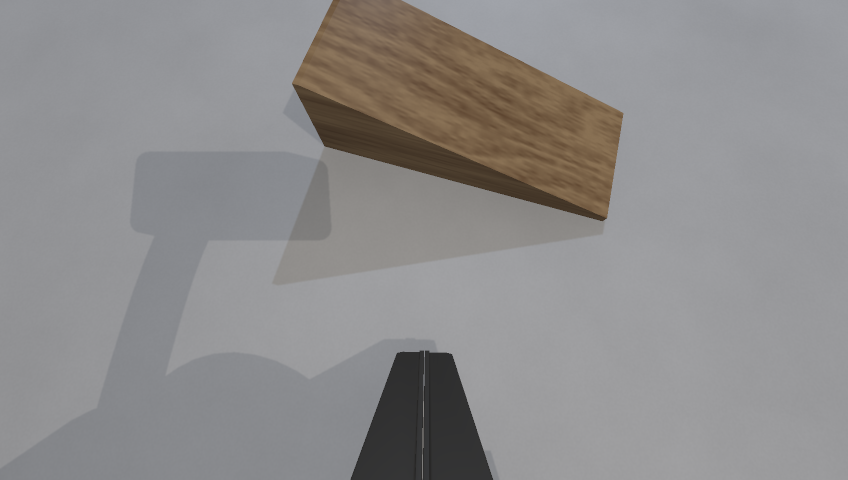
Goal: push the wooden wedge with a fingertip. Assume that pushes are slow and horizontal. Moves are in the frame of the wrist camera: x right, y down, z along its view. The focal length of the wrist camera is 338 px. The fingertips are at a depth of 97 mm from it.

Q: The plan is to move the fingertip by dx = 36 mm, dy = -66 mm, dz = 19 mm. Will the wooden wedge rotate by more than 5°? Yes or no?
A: Yes

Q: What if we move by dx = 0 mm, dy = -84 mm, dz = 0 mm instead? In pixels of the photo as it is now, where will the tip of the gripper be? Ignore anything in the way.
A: (424, 67)
